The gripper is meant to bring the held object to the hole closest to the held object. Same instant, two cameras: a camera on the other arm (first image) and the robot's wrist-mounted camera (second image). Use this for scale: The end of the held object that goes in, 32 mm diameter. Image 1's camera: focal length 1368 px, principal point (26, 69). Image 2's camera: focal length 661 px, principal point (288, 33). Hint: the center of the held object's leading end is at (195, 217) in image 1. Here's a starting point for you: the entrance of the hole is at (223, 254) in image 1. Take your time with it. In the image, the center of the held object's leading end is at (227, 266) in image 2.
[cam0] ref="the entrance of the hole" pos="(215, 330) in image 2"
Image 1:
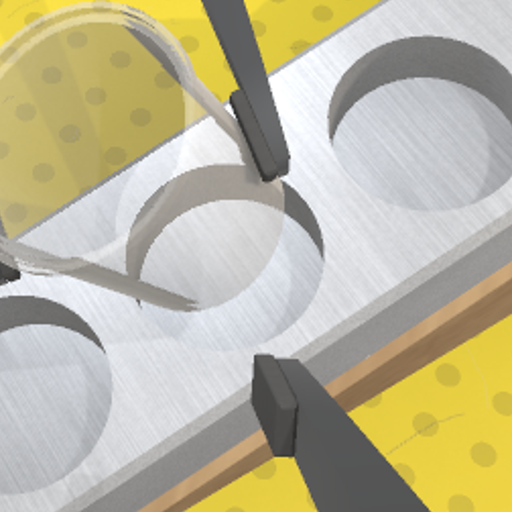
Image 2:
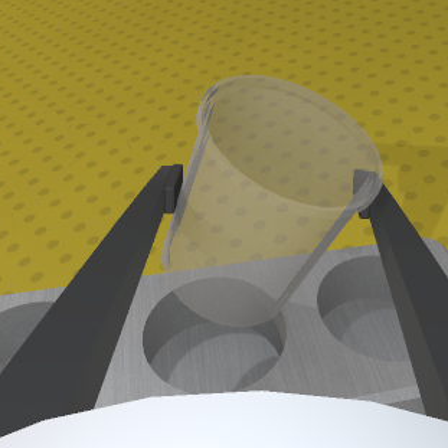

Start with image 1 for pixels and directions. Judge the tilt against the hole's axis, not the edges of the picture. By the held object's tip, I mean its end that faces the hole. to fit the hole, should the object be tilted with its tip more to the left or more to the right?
left
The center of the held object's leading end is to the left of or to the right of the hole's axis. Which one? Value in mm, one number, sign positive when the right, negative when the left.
-3
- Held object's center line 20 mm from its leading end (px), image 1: (138, 179)
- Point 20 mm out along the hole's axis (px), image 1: (211, 210)
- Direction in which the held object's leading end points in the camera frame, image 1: [0.55, 0.38, 0.75]
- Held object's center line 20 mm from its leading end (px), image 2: (257, 207)
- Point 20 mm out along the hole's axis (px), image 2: (214, 268)
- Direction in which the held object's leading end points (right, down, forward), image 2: [-0.38, 0.82, 0.44]
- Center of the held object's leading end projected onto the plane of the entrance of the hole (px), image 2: (226, 329)
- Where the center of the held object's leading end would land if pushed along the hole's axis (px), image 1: (208, 261)
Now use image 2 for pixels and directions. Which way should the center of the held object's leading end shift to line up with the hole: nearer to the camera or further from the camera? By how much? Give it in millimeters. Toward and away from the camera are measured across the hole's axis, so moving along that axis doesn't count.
0 mm
